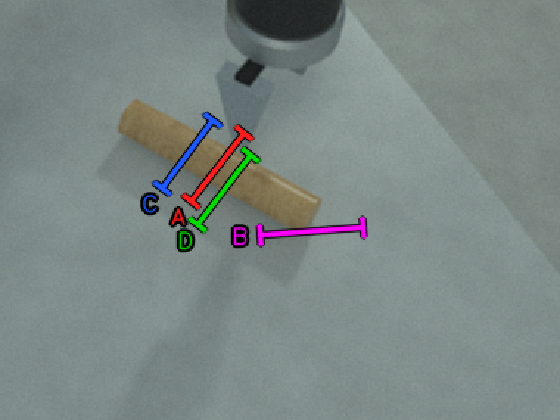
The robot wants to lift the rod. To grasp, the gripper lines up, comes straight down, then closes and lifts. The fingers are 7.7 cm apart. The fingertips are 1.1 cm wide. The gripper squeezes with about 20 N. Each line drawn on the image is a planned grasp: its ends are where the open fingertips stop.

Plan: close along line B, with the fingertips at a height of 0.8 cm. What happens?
A finger catches its edge, and pushes it aside.
